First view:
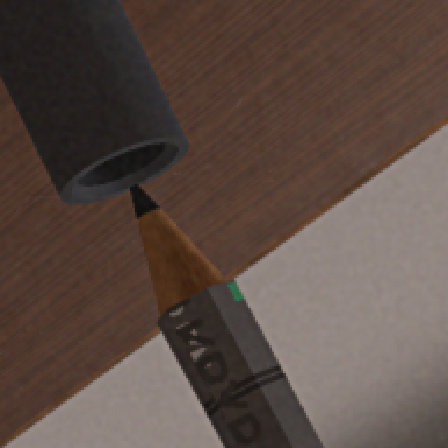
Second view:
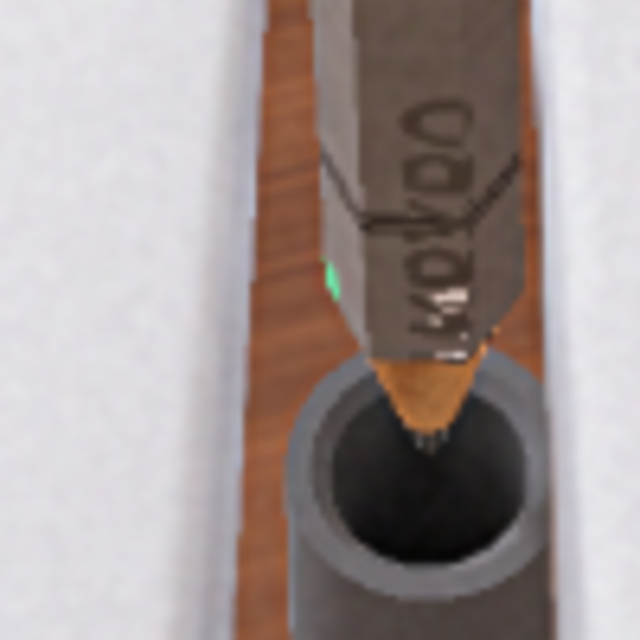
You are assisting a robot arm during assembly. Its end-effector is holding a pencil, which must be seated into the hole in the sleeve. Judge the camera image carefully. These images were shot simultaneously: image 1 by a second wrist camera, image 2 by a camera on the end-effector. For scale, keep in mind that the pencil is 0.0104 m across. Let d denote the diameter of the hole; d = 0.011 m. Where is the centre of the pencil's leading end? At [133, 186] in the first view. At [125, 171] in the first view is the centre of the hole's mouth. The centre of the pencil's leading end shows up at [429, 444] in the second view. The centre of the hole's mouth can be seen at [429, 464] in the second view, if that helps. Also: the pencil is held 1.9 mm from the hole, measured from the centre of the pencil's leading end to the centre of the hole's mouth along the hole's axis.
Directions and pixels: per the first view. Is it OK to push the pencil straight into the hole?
No. Tilt the pencil's rear end 2.3 degrees left and 2.9 degrees closer to the camera, pivoting on its leading end. Then guide it straight in.
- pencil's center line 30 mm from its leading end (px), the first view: [260, 422]
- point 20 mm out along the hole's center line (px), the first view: [204, 332]
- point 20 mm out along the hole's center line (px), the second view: [433, 264]
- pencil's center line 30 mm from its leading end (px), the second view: [419, 101]
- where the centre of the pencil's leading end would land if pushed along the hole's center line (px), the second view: [428, 461]
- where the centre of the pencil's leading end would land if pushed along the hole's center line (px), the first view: [126, 171]
